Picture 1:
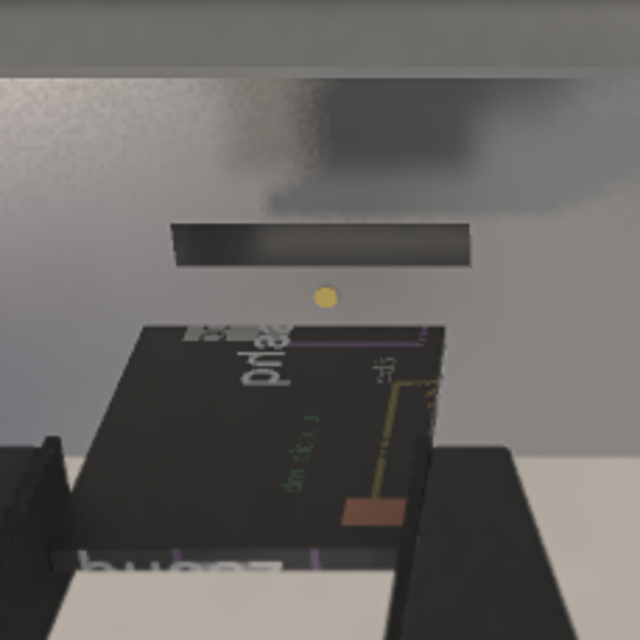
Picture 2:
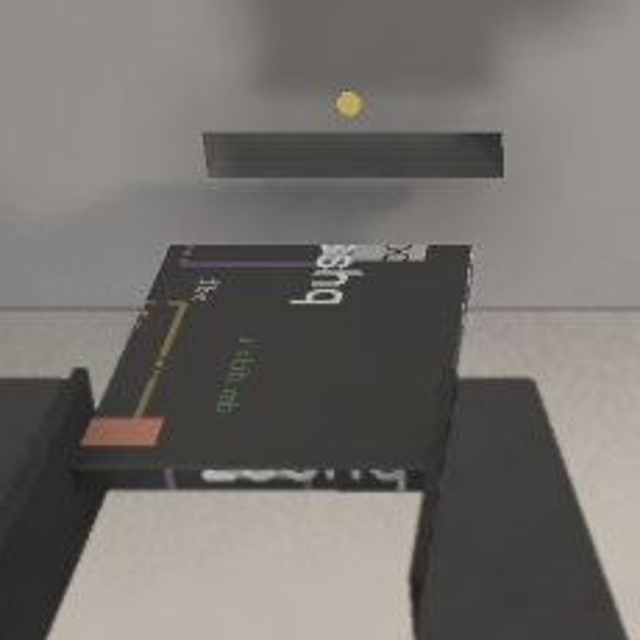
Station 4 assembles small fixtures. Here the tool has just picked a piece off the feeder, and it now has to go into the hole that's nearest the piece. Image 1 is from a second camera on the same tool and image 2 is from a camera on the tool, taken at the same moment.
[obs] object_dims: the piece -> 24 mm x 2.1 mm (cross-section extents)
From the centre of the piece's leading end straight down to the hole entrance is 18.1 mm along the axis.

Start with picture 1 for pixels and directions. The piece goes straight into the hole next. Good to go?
Yes. It's lined up and straight, so push it straight in.
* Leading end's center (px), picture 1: x=296, y=335
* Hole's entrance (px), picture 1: x=321, y=245
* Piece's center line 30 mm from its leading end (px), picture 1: x=235, y=543
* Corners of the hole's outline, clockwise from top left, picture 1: x=170, y=222, x=469, y=222, x=471, y=267, x=176, y=267
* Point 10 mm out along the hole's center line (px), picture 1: x=306, y=295
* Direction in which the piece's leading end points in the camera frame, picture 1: [0.00, -0.55, 0.84]
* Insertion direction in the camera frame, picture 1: [0.00, -0.55, 0.84]
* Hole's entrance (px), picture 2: x=354, y=155
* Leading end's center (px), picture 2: x=322, y=255
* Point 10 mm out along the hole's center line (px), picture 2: x=339, y=205
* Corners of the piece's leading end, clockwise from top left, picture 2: x=171, y=243, x=472, y=243, x=473, y=267, x=174, y=267
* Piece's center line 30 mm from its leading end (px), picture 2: x=260, y=463
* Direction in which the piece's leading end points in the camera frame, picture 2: [0.00, -0.56, 0.83]
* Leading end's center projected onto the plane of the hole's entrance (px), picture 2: x=351, y=159
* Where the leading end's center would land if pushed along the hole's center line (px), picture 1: x=324, y=240

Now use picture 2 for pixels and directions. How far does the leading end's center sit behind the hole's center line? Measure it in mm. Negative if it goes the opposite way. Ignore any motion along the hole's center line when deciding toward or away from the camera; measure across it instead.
0.5

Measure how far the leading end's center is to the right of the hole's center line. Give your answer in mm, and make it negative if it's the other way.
-0.1
